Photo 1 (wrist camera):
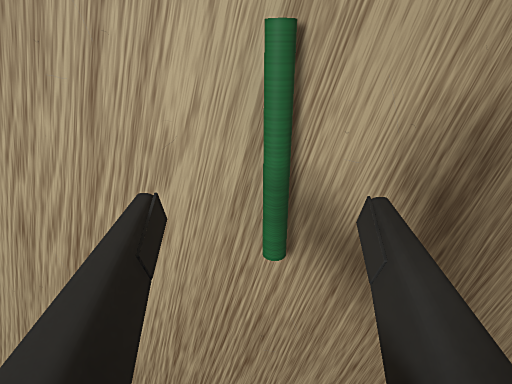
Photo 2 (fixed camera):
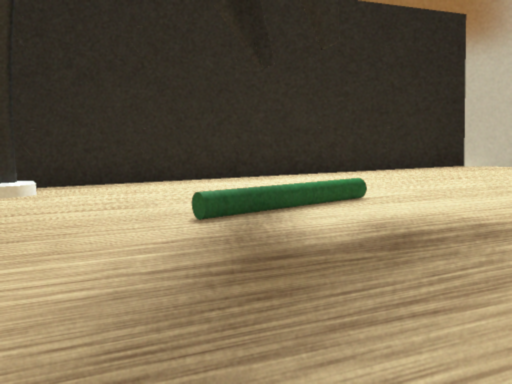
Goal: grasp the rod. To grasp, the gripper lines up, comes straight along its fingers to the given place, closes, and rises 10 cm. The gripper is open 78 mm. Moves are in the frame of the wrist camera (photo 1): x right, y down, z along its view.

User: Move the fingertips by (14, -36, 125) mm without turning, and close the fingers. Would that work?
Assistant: Yes

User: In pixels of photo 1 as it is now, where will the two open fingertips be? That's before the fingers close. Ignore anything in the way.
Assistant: (227, 153) and (325, 155)

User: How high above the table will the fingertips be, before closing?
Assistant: 8 mm
